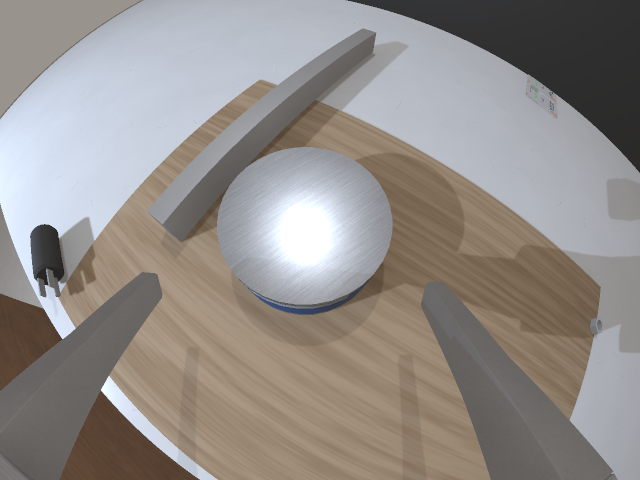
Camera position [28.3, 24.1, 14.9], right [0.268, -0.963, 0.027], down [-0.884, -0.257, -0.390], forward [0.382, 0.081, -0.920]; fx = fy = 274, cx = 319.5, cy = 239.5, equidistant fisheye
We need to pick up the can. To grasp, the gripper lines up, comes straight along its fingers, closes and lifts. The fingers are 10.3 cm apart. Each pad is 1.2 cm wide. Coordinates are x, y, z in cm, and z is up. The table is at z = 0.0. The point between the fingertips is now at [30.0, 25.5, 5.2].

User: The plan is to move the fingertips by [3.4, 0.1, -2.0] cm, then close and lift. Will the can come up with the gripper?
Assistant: Yes

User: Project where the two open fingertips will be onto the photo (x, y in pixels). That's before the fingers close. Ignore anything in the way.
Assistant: [206, 231] and [415, 236]

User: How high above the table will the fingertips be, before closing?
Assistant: 3.2 cm

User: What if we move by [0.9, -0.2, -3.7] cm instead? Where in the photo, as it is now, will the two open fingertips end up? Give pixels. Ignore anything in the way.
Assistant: [204, 287] and [403, 293]

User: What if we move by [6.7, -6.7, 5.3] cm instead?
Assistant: [391, 80] and [600, 142]

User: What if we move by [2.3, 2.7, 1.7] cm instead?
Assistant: [118, 200] and [375, 200]

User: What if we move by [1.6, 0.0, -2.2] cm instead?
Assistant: [195, 265] and [410, 271]

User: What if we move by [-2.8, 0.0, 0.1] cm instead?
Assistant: [135, 349] and [410, 367]

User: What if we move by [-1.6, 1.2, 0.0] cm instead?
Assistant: [125, 310] and [384, 327]

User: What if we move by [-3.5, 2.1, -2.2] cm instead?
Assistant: [128, 346] and [341, 370]

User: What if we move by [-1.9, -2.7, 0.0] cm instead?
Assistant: [201, 356] and [475, 354]
